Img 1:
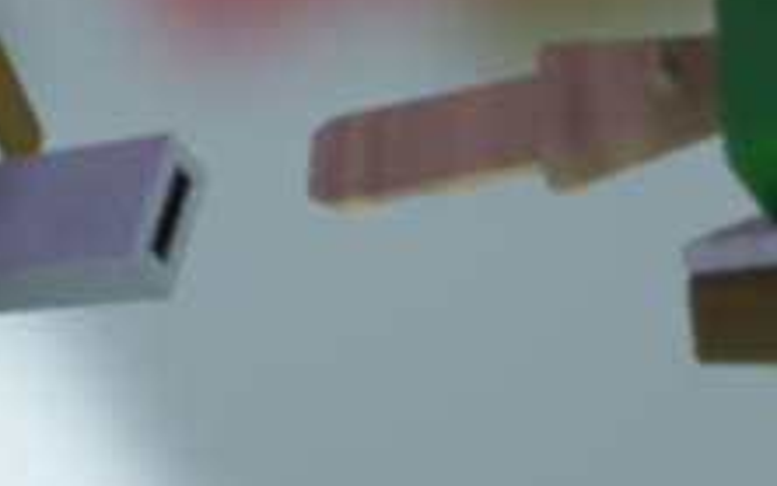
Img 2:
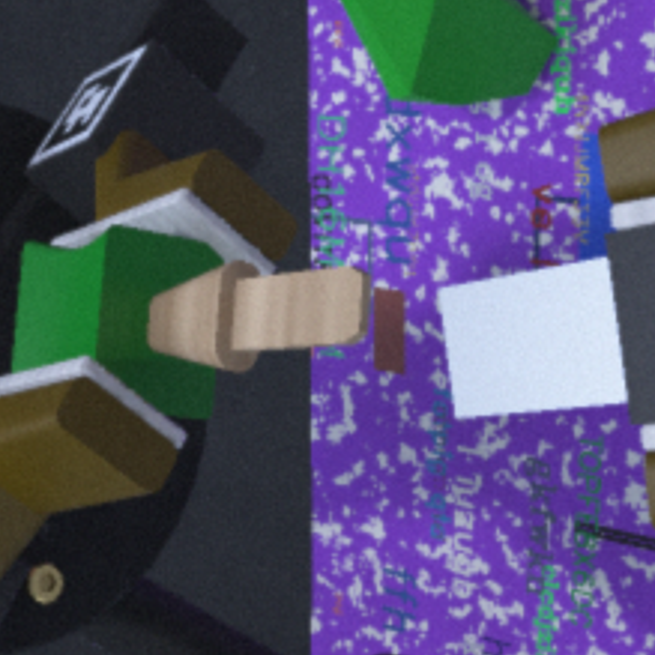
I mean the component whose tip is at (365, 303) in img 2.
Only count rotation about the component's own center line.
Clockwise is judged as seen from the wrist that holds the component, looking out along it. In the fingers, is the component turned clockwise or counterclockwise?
clockwise
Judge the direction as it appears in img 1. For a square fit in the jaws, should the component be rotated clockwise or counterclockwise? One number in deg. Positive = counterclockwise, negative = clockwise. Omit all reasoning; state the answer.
29.4
